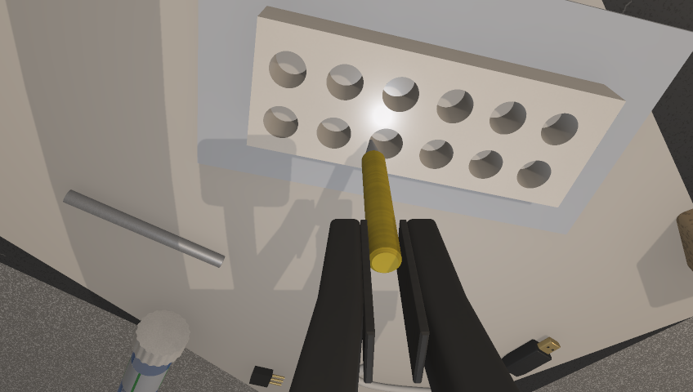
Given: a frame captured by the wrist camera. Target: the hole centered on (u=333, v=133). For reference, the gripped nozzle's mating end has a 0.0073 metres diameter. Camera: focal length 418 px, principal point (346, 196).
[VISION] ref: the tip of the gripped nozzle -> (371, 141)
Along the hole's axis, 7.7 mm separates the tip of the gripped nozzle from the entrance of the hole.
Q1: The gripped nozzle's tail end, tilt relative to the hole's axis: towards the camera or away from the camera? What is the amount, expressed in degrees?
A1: 3° towards
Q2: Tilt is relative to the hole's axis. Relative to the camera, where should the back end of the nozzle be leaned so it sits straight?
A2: Away from the camera
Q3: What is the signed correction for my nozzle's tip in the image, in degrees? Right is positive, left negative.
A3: 2°
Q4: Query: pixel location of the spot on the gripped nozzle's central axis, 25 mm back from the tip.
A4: (374, 170)
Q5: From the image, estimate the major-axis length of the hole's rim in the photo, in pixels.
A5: 35
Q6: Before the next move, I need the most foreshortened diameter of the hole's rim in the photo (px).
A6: 31
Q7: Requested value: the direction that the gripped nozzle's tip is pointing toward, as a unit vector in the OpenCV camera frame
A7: [0.00, -0.54, 0.84]
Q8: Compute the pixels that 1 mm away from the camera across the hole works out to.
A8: 2.1
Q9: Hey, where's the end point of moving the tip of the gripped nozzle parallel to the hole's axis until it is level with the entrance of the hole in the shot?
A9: (370, 132)
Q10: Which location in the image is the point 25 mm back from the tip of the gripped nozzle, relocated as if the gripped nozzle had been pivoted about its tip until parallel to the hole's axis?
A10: (372, 173)
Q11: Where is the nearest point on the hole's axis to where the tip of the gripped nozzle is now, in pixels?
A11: (332, 141)
